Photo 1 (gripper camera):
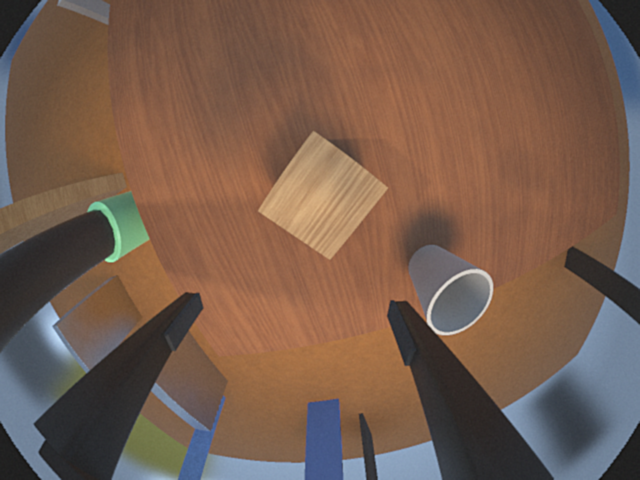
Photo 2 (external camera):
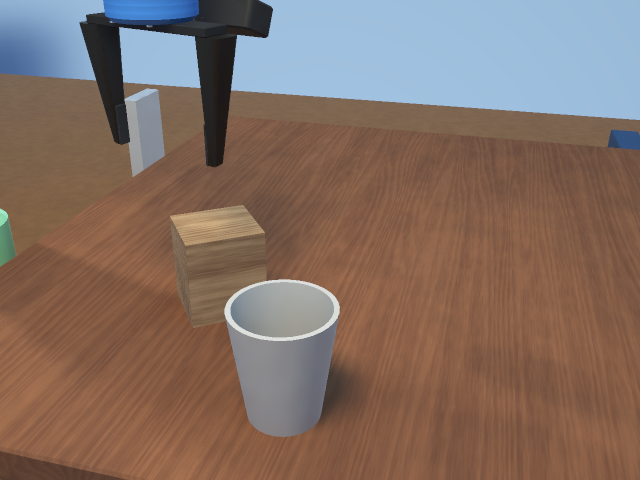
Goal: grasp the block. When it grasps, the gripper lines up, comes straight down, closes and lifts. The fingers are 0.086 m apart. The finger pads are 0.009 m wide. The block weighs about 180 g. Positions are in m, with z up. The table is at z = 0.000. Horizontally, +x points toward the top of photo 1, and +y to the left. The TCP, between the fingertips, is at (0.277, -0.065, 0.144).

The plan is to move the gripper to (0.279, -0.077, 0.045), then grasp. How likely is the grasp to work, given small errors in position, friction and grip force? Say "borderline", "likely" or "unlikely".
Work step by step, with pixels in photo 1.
Open fingertips: (268, 230) and (372, 233)
Their height above the table: 0.045 m
Way in: clear.
The fingers overlap it by 0.030 m from their tips.
They meet a corner or a slope.
That's too steep for friction to hold.
Answer: unlikely

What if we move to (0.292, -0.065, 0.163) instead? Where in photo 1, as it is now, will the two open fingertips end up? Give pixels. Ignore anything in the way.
(173, 295) and (407, 306)

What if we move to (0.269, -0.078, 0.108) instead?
(250, 279) and (392, 282)

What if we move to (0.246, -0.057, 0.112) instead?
(224, 311) and (356, 318)

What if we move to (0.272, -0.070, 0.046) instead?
(260, 238) and (362, 241)
